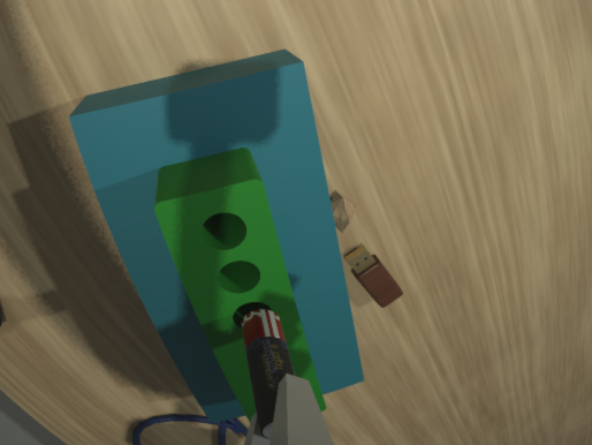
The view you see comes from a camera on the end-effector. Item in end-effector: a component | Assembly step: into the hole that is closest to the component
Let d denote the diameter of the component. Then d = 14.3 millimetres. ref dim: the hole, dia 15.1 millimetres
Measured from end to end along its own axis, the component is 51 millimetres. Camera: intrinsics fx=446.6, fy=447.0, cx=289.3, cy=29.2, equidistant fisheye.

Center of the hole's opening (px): x=253, y=316
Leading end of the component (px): x=260, y=322
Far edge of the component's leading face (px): x=263, y=334
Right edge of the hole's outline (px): x=272, y=311
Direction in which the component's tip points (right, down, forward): [-0.19, -0.13, 0.97]
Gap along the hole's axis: 2.3 mm
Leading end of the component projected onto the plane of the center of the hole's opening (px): x=259, y=318
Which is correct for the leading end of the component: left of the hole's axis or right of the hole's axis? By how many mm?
2.2 mm right
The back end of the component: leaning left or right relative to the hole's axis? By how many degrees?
2.4° left
